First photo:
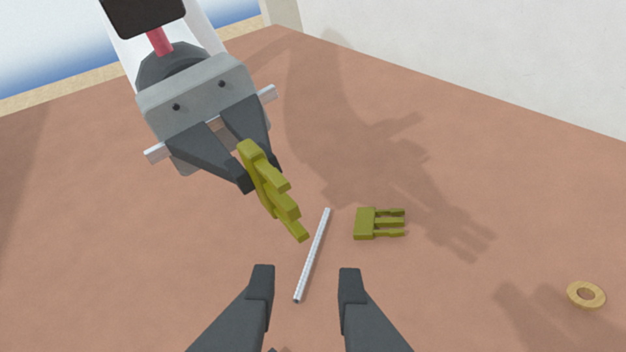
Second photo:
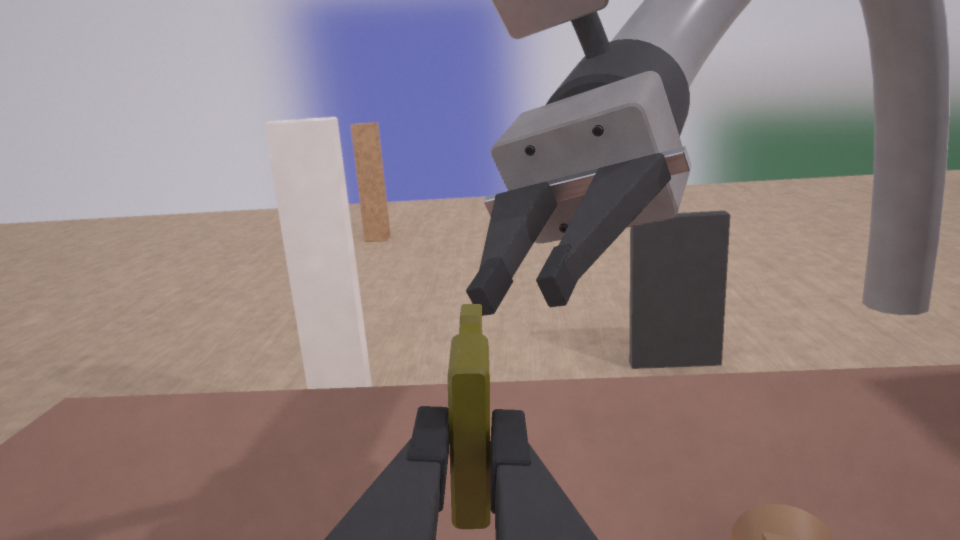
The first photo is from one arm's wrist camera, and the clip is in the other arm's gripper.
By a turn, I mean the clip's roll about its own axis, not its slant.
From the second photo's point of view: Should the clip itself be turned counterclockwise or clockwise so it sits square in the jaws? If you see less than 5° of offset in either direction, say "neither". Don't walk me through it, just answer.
neither
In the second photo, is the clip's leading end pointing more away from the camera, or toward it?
Away
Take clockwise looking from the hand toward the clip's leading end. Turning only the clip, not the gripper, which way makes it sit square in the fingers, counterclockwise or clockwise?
Clockwise
